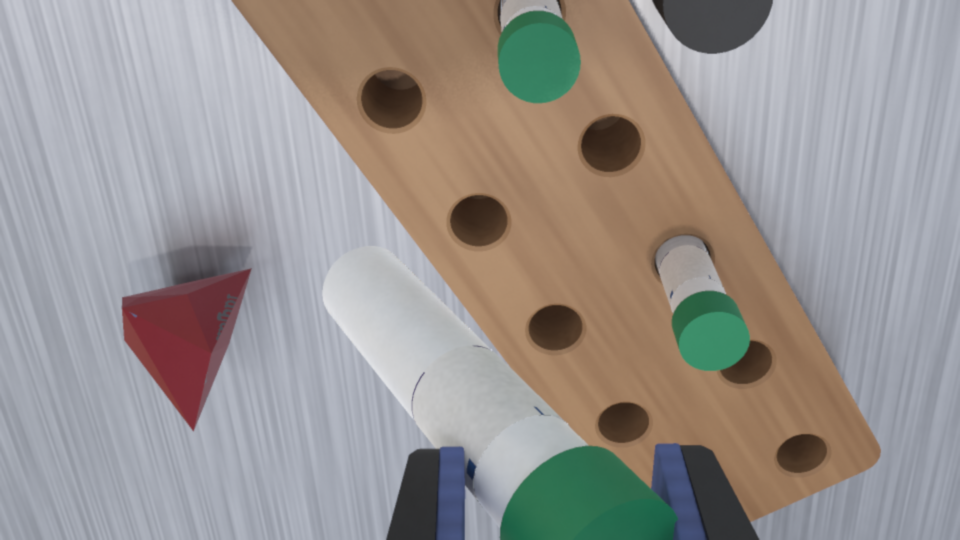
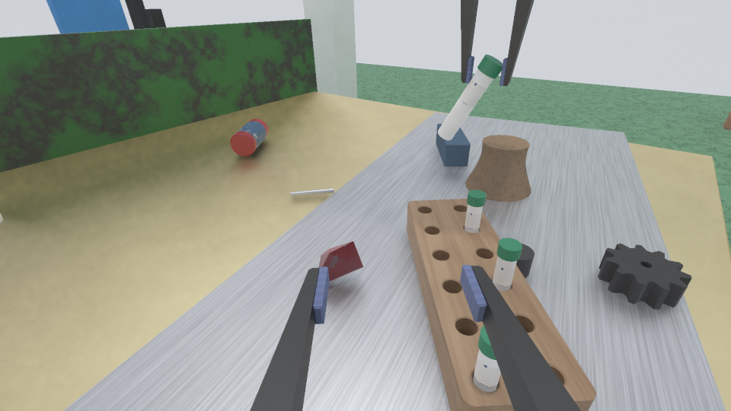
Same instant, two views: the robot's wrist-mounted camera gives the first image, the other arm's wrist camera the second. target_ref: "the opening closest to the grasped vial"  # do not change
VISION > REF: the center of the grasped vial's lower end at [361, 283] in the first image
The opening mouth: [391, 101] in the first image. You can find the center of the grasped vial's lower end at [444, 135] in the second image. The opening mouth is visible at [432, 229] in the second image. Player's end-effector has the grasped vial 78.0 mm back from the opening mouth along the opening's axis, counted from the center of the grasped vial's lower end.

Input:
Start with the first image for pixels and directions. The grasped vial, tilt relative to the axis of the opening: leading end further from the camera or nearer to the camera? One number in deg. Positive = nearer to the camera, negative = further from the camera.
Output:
-8

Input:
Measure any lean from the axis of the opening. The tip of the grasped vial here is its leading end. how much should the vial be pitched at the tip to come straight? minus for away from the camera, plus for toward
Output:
+8°

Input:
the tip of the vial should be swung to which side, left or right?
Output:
right

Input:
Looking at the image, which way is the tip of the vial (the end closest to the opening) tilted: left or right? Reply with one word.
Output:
left

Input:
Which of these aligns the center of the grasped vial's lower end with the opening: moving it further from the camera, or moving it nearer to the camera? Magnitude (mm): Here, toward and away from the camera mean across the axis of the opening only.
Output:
further, 3.5 mm

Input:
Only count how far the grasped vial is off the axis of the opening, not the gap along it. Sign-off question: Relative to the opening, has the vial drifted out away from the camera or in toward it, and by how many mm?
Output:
In toward the camera, 3.5 mm

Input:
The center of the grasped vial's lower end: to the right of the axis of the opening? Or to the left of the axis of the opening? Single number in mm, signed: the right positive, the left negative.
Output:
1.0
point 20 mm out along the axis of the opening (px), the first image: [383, 138]
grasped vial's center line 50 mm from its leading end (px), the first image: [573, 519]
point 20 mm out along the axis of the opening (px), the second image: [434, 208]
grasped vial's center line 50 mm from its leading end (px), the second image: [488, 70]
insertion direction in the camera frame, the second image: [0.02, 0.86, 0.50]
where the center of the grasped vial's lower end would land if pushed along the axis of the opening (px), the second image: [435, 228]
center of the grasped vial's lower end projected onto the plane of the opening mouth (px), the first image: [400, 85]

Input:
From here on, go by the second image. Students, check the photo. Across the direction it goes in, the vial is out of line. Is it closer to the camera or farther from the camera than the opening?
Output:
Farther

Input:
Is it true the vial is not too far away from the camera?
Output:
No
